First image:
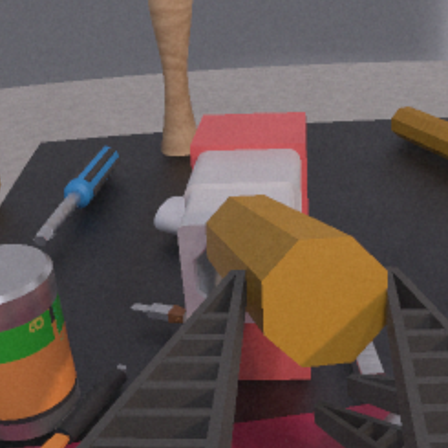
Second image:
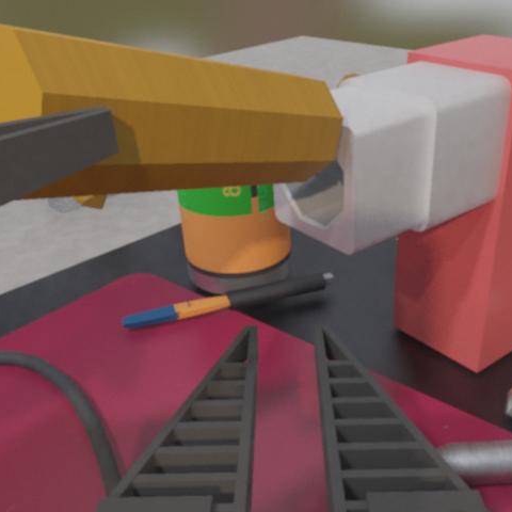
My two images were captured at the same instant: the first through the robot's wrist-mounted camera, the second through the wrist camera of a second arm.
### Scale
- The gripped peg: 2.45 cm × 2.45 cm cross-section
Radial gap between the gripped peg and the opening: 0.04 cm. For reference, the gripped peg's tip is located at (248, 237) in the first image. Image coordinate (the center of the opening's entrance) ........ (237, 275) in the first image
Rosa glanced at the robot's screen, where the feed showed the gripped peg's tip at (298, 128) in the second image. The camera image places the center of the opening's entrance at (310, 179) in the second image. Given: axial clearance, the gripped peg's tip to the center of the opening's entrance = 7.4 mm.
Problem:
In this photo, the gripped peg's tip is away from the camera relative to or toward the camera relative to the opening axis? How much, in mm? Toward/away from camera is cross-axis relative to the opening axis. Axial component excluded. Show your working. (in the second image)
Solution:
The second image: tip at (298, 128), opening at (310, 179)
The first image: tip at (248, 237), opening at (237, 275)
Let g be the gap along the axis, d the offset away from the second image's camera, and s the offset downward in the second image
s ≈ -13.3 mm
In the second image it looks -0.9 mm out along the axis: 0.8 g + 0.59 d + 0.03 s = -0.9
In the first image it looks 1.2 mm across the axis (right is positive): -0.82 d + 0.58 s = 1.2
Solving: g = 7.4 mm, d = -10.9 mm
Answer: 10.9 mm toward

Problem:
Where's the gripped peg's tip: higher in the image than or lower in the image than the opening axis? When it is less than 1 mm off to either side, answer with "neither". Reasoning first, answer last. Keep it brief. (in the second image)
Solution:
Tip at (298, 128), opening at (310, 179)
Gap along the axis ≈ 7.4 mm
Pushed straight in, it lands at (320, 122)
Its miss has a component of 51.5 px up in the image
Scale that way ≈ 3.86 px/mm
Offset = 51.5 / 3.86 = 13.3 mm
Answer: higher

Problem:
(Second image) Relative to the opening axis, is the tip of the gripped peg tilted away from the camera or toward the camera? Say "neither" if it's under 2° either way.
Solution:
away

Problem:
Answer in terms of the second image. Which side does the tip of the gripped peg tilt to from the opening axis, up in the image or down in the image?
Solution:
down

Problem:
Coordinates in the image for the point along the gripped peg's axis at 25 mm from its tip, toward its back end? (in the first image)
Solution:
(265, 251)

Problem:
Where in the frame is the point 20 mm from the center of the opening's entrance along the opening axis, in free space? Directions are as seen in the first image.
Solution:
(232, 309)

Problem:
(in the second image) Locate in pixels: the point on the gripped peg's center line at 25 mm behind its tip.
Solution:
(234, 125)

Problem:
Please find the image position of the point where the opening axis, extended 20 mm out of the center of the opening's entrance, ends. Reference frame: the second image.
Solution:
(251, 199)

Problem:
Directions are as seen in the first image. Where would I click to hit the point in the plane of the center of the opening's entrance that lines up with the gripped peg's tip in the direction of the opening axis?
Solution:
(249, 226)
